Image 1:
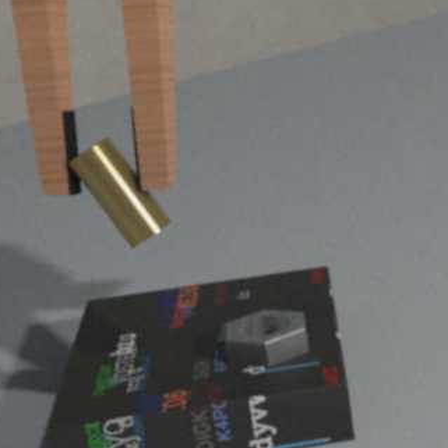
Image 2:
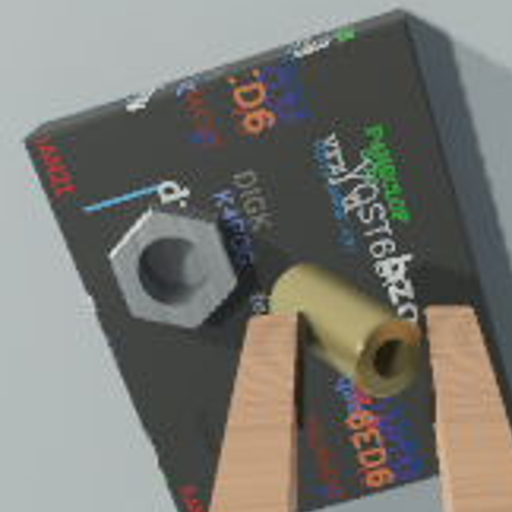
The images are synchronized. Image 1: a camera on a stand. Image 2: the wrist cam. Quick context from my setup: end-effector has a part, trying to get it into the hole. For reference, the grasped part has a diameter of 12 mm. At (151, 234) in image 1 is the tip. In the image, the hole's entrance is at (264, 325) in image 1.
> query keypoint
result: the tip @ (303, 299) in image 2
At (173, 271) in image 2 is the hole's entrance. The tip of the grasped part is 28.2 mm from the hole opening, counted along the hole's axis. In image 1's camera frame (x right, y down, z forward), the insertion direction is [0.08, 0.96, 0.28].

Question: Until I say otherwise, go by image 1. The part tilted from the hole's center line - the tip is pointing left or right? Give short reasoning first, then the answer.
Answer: Tip at (151, 234)
20 mm back along its center line: (104, 171)
If it were straight, that would be at (139, 160)
The difference has a component of 36.5 px left
At about 4.11 px/mm, that's 36.5 / 4.11 = 8.9 mm
Its back end leans asin(8.9 / 20) = 26° that way, so its tip points right
Answer: Right
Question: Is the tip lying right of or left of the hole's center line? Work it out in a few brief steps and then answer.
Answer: Tip at (151, 234), hole at (264, 325)
Gap along the axis ≈ 28.2 mm
Pushed straight in, it lands at (168, 335)
Its miss has a component of 96.1 px left
Scale that way ≈ 3.91 px/mm
Offset = 96.1 / 3.91 = 24.6 mm
Answer: Left
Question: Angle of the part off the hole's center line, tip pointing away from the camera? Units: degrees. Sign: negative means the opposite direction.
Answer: -13
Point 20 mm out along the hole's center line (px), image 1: (254, 254)
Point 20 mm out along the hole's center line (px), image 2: (157, 309)
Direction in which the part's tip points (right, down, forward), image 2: [-0.50, -0.35, 0.79]
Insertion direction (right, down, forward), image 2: [-0.01, -0.38, 0.92]
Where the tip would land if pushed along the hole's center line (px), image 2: (308, 247)
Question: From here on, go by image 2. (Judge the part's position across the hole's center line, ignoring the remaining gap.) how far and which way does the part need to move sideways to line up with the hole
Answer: 22.5 mm left
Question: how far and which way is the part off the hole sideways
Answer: 22.5 mm right
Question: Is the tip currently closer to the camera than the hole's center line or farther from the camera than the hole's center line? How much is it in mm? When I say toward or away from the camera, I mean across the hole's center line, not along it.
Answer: Closer, 11.0 mm
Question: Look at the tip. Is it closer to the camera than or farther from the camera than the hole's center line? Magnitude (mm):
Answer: Closer, 11.0 mm
